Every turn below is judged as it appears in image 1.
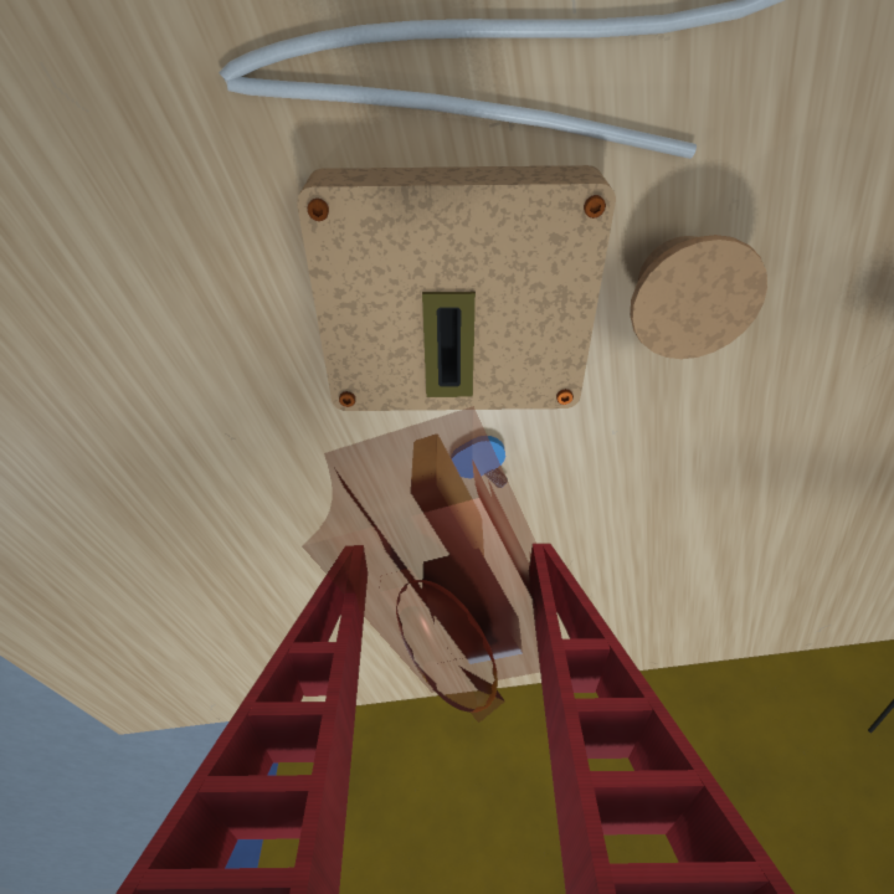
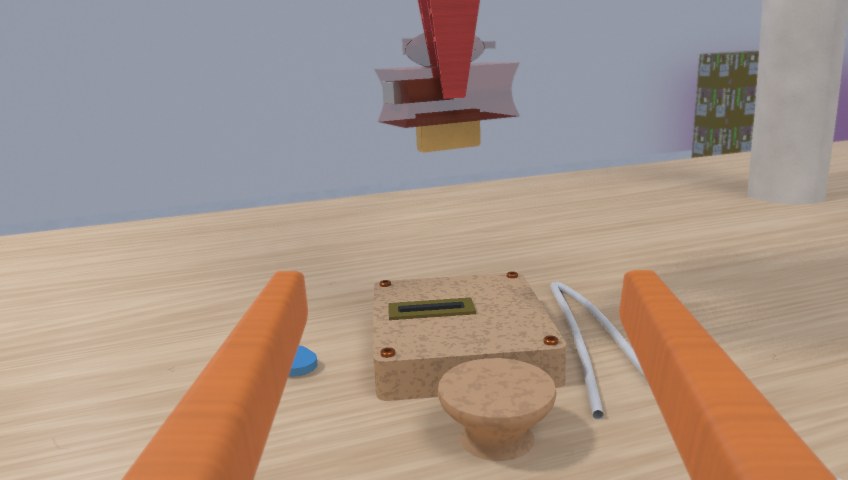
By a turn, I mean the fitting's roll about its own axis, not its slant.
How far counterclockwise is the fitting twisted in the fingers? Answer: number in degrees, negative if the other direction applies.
21
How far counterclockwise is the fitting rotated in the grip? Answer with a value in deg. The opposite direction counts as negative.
21
